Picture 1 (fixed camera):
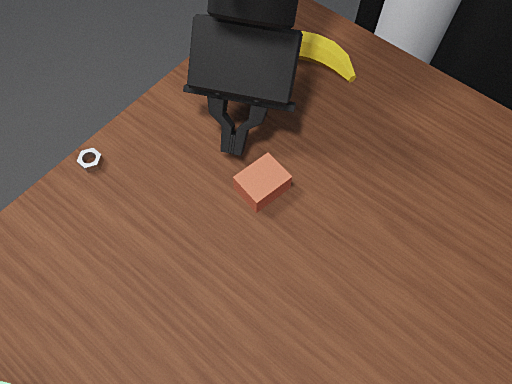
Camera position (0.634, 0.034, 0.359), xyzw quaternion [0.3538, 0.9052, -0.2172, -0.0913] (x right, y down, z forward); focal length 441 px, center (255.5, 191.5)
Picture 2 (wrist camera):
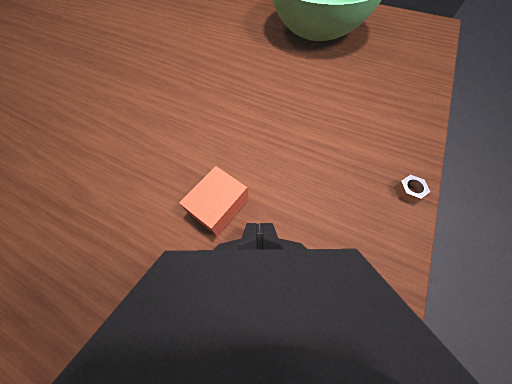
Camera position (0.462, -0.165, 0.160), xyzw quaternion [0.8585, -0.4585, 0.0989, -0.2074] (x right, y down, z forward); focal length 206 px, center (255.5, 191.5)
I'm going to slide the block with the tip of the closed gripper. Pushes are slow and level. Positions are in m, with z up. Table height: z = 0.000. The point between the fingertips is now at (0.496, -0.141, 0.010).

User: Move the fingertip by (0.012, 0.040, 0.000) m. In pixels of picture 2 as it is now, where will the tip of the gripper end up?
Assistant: (226, 193)

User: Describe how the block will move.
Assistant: It slides, and turns counterclockwise by about 30° (seen from above).
